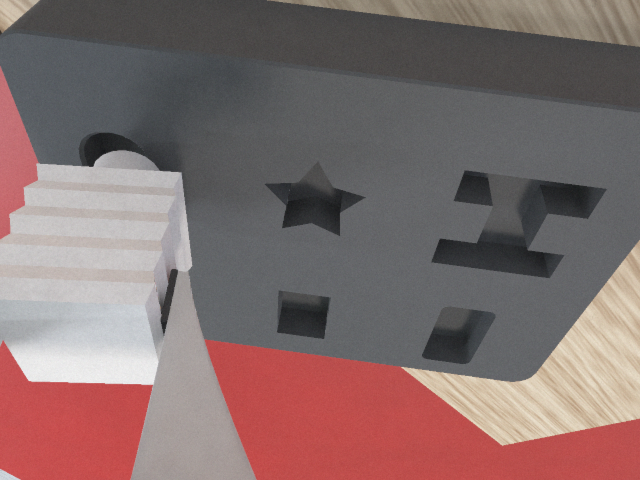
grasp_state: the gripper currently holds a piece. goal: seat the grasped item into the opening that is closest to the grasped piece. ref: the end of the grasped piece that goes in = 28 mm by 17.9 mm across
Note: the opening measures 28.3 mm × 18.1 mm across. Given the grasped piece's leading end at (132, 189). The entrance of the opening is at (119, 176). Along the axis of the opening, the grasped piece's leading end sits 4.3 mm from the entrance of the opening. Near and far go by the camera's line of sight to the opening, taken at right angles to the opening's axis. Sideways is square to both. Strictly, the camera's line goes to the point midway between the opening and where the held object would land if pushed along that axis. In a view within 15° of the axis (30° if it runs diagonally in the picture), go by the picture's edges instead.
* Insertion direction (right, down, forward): [0.11, -0.72, 0.68]
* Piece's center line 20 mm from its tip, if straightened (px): (104, 242)

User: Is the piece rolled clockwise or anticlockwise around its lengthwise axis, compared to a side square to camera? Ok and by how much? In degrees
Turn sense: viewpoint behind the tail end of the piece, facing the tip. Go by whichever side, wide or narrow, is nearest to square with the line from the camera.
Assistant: 21° anticlockwise
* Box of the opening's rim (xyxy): [82, 135, 154, 213]
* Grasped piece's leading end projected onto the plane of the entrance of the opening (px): (137, 179)

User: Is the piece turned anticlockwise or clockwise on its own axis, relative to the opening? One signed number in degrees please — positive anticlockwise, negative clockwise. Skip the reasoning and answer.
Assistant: -1
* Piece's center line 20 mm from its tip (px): (114, 243)
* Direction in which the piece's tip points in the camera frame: [-0.02, -0.74, 0.68]

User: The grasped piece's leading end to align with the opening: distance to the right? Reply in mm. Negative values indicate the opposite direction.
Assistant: -4.4

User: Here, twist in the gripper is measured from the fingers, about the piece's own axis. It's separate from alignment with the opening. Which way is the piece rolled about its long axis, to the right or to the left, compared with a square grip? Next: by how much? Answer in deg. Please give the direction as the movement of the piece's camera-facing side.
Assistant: 0°

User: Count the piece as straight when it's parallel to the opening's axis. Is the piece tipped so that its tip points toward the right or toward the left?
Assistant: Its tip points toward the left.

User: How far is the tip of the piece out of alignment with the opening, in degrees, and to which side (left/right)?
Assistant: 7 degrees, left
